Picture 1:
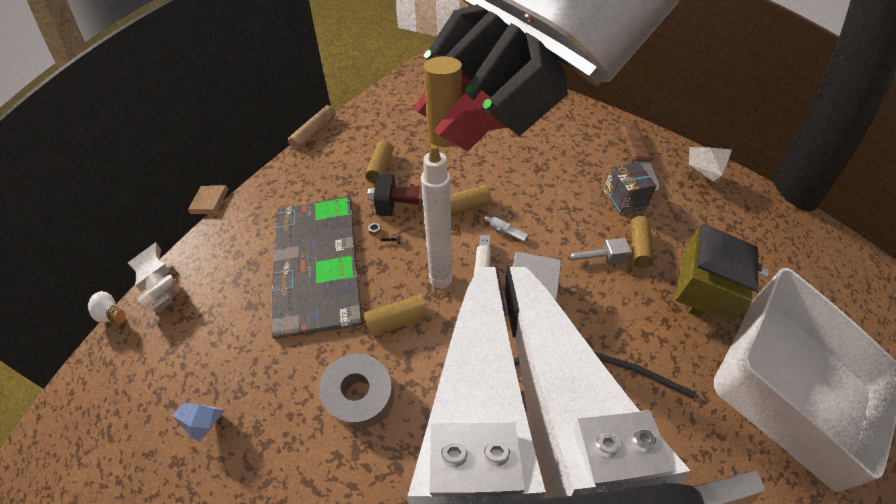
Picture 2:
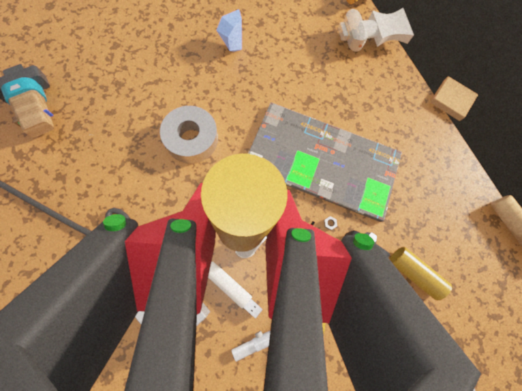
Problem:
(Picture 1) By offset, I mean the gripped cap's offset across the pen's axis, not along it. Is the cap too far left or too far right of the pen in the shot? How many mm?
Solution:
Right, 5.8 mm
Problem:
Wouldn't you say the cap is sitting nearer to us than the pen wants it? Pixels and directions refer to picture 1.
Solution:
Yes
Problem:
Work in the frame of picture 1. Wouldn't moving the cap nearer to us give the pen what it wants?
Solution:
No
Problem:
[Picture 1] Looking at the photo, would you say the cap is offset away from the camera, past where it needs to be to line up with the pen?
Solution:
No
